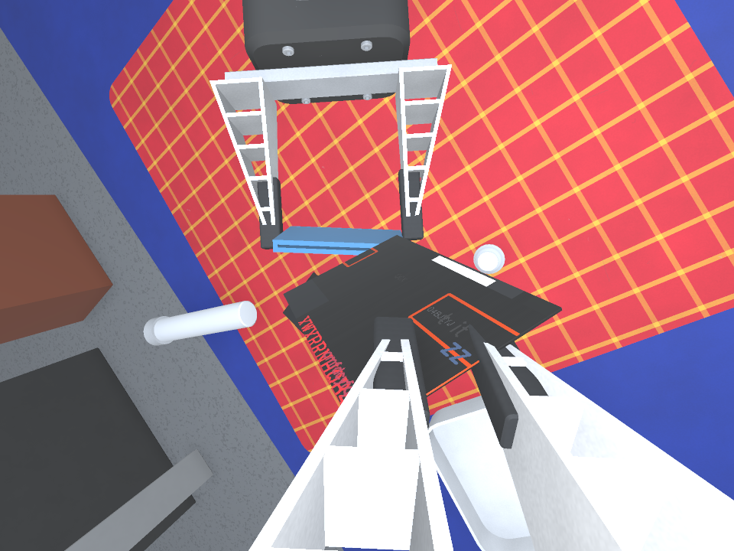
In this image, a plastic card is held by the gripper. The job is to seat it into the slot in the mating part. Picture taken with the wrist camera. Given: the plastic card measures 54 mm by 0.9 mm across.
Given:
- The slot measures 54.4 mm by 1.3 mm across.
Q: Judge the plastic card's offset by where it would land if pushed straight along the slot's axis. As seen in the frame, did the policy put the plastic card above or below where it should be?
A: Below

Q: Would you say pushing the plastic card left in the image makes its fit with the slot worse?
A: No

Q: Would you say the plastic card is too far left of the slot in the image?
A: No

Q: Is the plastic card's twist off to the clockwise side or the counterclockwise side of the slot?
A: counterclockwise

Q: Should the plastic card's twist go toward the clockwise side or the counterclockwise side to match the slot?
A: clockwise

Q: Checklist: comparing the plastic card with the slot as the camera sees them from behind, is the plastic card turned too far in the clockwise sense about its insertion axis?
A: No

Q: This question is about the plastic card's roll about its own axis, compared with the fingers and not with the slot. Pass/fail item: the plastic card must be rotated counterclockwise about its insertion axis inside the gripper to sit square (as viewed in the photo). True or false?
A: False

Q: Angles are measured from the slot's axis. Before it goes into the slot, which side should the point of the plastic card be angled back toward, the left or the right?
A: It should be angled back toward the right.

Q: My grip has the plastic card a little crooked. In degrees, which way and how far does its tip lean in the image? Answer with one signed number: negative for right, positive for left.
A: 23.2°
